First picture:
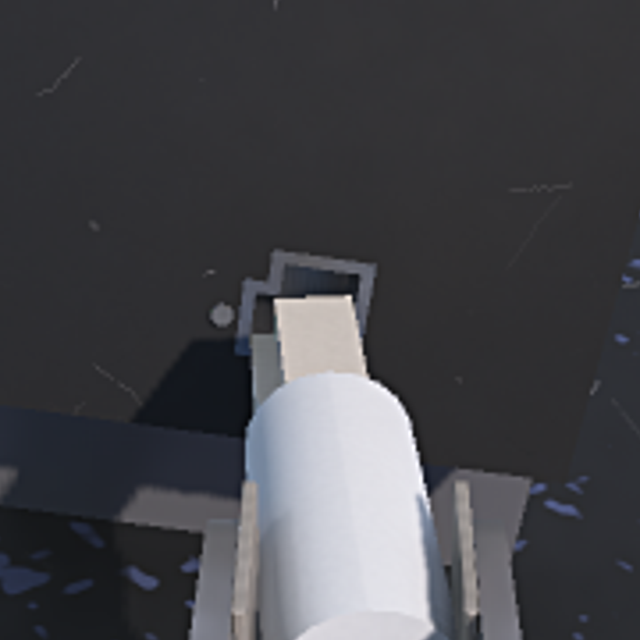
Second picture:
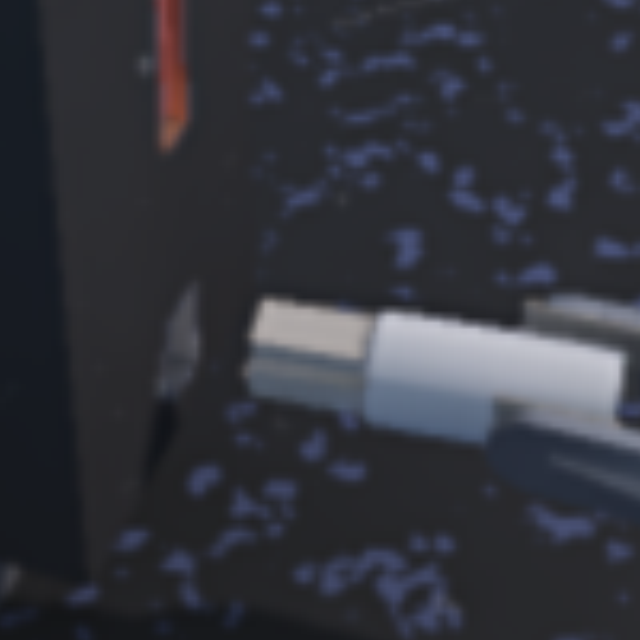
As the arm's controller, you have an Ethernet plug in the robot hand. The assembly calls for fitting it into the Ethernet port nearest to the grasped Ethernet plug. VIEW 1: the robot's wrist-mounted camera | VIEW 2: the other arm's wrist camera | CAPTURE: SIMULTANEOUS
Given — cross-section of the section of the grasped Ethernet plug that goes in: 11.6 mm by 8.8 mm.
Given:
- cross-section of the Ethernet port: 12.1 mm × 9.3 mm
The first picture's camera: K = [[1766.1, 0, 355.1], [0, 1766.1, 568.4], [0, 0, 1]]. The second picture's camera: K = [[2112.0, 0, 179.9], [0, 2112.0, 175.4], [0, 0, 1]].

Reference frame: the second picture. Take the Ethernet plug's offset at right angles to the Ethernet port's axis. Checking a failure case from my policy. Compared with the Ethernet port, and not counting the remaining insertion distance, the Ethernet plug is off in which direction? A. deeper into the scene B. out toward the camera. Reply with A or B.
B
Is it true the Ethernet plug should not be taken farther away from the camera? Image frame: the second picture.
No
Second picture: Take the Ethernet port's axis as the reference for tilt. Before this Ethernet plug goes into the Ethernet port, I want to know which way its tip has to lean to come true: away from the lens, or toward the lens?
Away from the lens
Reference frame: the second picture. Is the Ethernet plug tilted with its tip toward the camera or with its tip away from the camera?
It's tilted 4° with its tip toward the camera.
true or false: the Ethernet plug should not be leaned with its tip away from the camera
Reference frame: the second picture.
false
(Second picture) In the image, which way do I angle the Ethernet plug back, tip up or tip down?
Tip up
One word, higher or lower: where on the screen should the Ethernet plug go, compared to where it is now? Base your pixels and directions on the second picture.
lower
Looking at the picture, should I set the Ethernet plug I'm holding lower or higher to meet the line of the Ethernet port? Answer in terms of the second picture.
lower
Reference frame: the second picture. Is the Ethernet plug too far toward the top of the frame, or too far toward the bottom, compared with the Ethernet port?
Too far toward the top
